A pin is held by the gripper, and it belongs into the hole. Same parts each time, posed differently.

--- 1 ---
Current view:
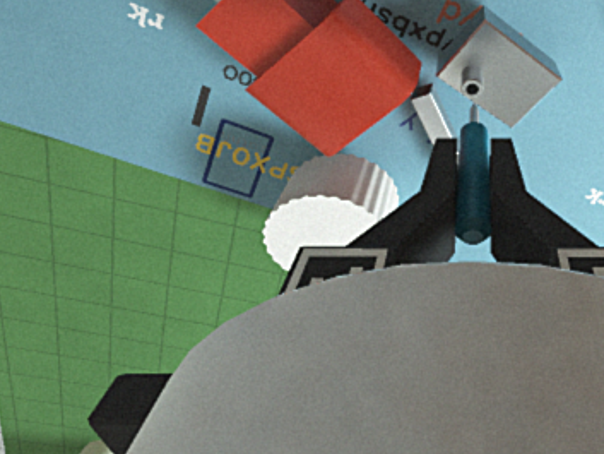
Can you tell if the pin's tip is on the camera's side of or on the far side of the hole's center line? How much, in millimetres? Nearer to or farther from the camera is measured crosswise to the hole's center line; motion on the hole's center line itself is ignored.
Camera's side, 1 mm
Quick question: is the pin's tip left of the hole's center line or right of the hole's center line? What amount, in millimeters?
Right, 1 mm
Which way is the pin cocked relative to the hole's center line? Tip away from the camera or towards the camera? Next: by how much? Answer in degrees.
Towards, 2 degrees
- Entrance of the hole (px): (472, 89)
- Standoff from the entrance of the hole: 12 mm

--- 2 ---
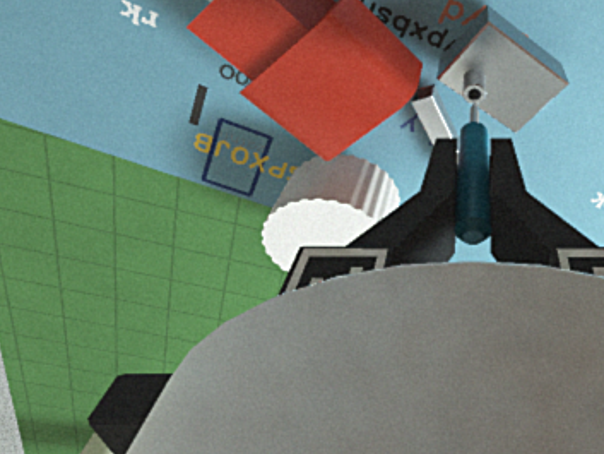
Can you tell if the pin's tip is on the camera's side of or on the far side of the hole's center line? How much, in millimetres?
0 mm
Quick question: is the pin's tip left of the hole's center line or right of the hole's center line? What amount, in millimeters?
0 mm
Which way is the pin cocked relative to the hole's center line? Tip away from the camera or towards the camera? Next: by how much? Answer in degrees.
0 degrees
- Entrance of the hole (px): (474, 94)
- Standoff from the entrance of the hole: 5 mm

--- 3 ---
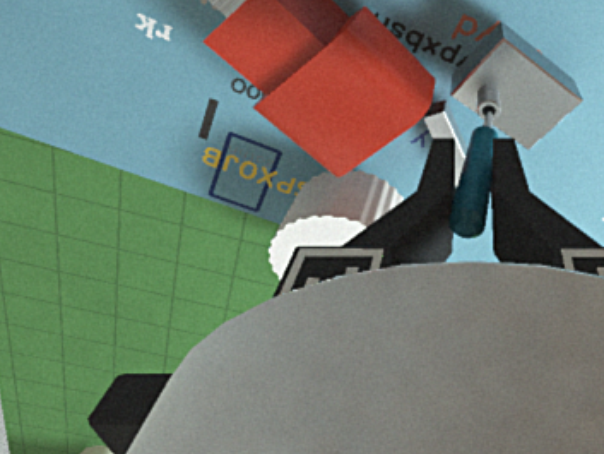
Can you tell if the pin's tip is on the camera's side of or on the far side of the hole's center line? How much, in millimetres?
Camera's side, 1 mm
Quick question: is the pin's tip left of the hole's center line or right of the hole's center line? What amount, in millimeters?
Right, 1 mm
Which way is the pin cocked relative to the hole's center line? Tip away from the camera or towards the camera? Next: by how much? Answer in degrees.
Away, 5 degrees
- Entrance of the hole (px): (488, 111)
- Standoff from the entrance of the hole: 2 mm

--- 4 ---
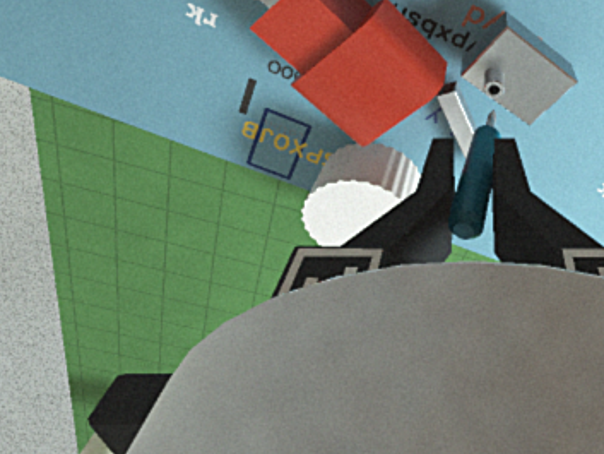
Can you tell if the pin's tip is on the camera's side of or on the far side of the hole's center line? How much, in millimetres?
Camera's side, 7 mm
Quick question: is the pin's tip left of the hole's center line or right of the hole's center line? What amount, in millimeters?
0 mm
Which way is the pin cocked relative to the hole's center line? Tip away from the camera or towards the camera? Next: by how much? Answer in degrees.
Away, 5 degrees
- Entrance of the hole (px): (494, 89)
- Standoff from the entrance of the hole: 24 mm

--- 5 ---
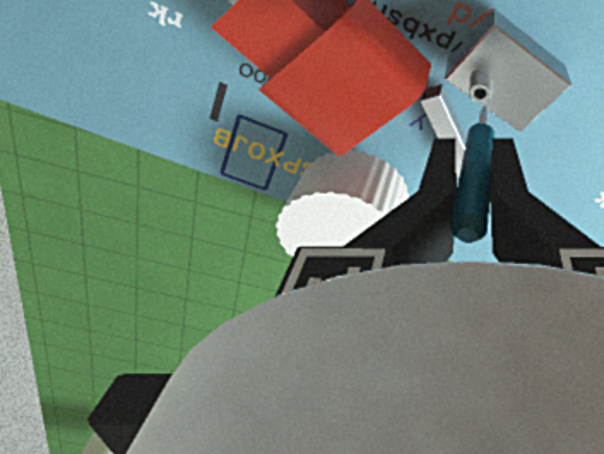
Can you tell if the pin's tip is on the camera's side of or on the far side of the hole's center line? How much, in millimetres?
Camera's side, 2 mm
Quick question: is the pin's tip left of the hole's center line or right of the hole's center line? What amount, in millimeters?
Right, 2 mm
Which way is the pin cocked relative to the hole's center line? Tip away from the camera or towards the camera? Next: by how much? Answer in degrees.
Away, 1 degree
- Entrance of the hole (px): (480, 93)
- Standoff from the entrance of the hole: 11 mm

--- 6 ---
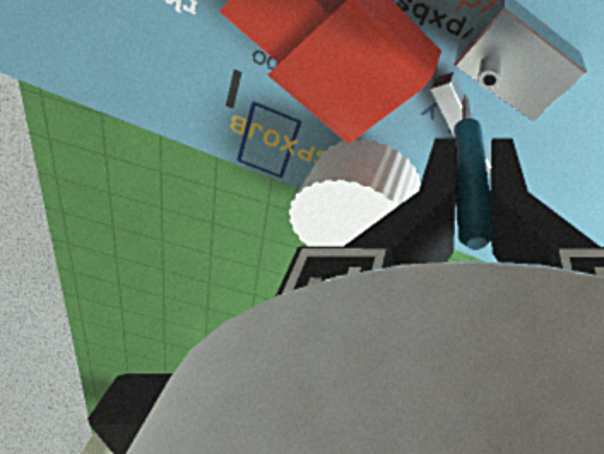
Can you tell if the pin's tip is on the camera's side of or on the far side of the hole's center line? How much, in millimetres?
Far side, 2 mm
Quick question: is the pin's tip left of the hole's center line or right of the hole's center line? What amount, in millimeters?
Left, 8 mm
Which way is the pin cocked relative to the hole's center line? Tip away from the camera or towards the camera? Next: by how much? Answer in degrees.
Towards, 5 degrees
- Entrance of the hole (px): (489, 80)
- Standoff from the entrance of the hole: 9 mm
